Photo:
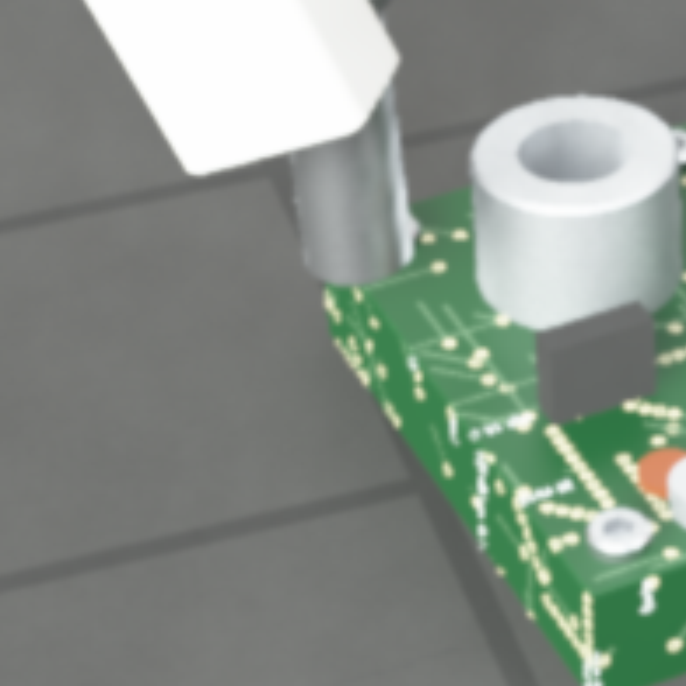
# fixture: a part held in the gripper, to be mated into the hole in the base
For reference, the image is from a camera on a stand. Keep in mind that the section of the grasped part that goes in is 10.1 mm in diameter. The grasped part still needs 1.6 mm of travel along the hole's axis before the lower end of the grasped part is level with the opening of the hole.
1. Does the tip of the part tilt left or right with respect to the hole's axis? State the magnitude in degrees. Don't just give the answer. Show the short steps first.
Tip at (358, 253)
10 mm back along its center line: (347, 166)
If it were straight, that would be at (350, 166)
The difference has a component of 3.8 px left
At about 10.84 px/mm, that's 3.8 / 10.84 = 0.4 mm
Its back end leans asin(0.4 / 10) = 2° that way, so its tip points right
=> right, 2°
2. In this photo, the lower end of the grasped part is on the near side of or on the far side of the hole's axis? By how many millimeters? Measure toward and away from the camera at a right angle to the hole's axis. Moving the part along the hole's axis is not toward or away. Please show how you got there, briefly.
Tip at (358, 253), hole at (574, 151)
Gap along the axis ≈ 1.6 mm
Pushed straight in, it lands at (359, 267)
Its miss has a component of 101.5 px to the near side
Scale that way ≈ 5.85 px/mm
Offset = 101.5 / 5.85 = 17.4 mm
=> near side, 17.4 mm
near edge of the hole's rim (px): (578, 183)
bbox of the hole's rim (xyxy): [516, 119, 632, 183]
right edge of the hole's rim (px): (632, 147)
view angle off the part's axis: 55°
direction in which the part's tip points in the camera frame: [0.02, 0.84, 0.54]
